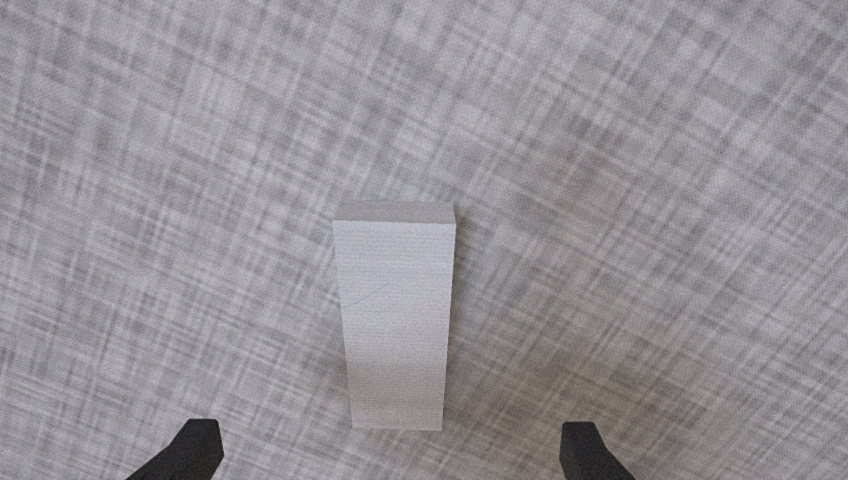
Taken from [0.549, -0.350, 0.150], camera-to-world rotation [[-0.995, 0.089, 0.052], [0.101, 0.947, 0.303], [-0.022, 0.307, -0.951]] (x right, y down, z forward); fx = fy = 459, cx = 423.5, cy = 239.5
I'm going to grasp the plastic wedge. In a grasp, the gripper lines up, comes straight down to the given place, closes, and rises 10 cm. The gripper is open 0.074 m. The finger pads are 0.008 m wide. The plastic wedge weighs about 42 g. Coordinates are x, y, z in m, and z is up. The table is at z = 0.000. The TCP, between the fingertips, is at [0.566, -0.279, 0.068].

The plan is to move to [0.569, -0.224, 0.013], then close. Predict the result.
The fingers miss it, and close on air.
